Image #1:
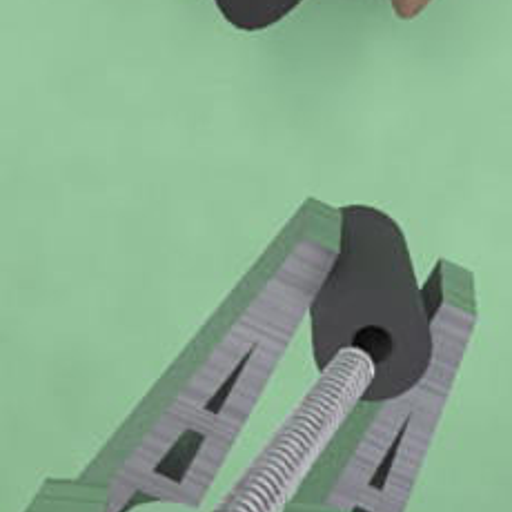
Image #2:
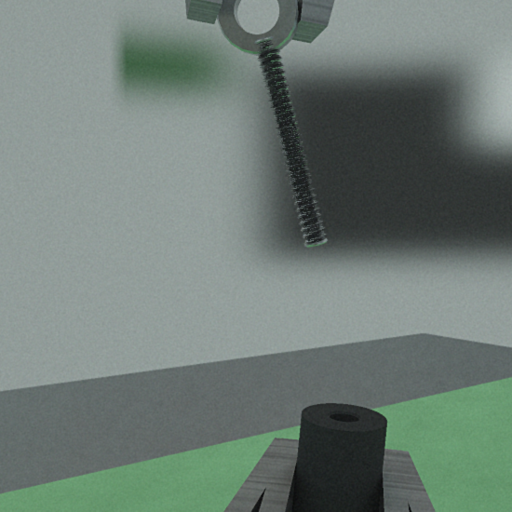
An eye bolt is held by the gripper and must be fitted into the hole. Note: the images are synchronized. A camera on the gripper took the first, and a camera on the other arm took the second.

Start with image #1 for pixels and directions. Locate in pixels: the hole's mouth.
[372, 345]

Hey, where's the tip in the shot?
[354, 366]

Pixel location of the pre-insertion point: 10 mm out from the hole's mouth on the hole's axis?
[379, 386]

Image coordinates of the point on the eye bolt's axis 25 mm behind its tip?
[257, 496]

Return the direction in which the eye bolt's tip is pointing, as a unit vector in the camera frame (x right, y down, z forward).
[0.41, -0.16, 0.90]

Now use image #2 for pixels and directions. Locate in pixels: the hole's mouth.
[344, 416]

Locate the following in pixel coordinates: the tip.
[316, 244]

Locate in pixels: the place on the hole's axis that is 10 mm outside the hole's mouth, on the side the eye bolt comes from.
[350, 352]

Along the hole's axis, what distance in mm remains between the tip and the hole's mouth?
25.9 mm

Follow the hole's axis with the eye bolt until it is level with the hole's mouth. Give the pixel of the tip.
[301, 398]

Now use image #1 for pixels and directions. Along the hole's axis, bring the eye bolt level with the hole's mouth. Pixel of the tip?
[340, 264]

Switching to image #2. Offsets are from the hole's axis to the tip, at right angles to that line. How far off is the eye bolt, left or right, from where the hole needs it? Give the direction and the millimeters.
7.1 mm left

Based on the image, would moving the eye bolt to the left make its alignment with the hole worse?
Yes

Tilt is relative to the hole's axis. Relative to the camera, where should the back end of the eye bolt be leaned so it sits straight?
Away from the camera

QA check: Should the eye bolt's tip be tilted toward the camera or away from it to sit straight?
The tip should be tilted 8° toward the camera.

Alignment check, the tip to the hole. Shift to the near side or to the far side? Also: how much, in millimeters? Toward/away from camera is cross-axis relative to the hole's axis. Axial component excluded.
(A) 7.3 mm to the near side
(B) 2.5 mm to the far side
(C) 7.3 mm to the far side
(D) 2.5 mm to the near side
A

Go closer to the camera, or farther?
Closer.

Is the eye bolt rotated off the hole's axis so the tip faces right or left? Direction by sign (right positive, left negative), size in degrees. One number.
19

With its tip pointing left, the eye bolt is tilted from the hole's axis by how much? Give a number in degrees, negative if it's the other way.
-19

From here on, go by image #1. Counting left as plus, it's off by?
2.1 mm

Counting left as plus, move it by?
-2.1 mm
